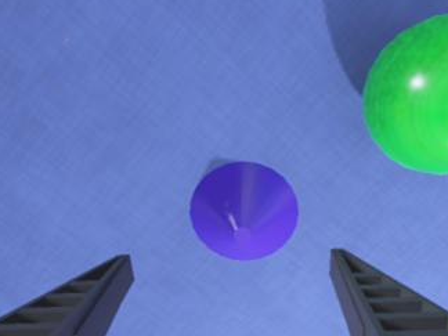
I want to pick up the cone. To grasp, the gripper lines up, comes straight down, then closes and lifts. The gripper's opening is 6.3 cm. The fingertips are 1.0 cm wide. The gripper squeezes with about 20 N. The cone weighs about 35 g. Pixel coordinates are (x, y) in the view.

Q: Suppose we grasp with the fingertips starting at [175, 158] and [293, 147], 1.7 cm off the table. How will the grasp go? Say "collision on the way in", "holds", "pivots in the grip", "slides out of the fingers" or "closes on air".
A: closes on air
